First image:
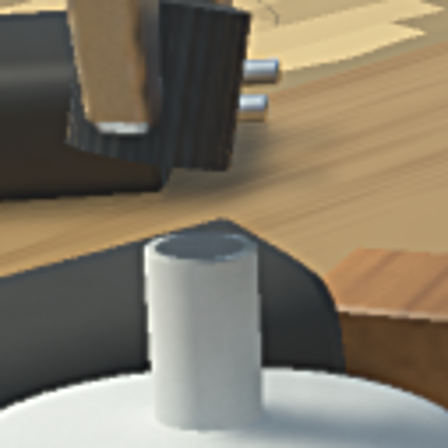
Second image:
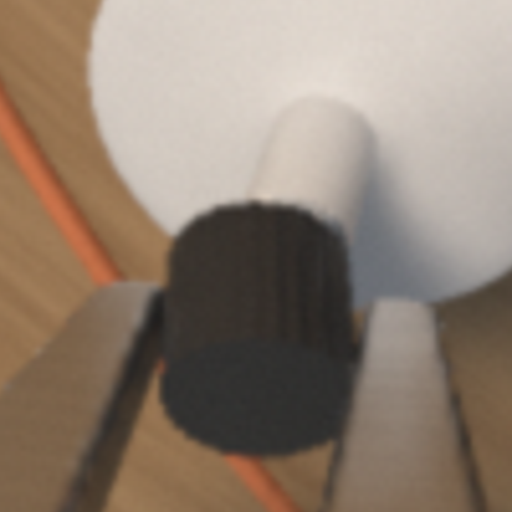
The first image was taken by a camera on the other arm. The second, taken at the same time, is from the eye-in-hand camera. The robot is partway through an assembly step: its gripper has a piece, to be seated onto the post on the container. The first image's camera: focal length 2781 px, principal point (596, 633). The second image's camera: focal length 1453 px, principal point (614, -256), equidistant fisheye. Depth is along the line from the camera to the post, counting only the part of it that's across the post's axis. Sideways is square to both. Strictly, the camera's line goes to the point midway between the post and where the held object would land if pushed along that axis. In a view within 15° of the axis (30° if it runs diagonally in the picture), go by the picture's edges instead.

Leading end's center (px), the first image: (148, 155)
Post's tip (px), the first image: (200, 246)
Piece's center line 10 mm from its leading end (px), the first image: (163, 45)
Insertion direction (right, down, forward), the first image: [-0.01, 0.91, 0.41]
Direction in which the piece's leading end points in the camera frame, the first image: [-0.17, 0.96, 0.24]
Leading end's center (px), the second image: (258, 265)
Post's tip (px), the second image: (291, 242)
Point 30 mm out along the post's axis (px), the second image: (213, 492)
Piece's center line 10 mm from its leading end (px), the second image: (259, 358)
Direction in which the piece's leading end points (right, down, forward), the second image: [-0.19, -0.44, 0.88]
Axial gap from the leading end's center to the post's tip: 9 mm
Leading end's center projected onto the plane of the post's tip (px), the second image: (279, 203)
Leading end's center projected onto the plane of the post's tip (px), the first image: (154, 245)
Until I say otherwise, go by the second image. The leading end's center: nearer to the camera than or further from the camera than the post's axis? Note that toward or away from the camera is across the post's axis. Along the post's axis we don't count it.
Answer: Nearer
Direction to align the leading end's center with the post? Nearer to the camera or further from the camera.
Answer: Further
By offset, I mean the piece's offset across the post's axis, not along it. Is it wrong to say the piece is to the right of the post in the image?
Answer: Yes
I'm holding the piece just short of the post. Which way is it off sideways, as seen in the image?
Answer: Left.
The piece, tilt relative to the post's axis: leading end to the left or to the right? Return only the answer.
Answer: Left
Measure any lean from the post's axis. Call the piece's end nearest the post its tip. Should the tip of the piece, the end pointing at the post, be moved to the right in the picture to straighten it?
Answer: Yes
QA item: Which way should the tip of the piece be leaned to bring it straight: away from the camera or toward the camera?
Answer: The tip should be leaned 4° away from the camera.
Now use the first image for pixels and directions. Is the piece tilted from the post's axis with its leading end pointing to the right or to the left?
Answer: Left
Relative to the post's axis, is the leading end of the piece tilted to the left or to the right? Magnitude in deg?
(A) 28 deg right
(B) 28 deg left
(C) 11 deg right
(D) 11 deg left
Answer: D
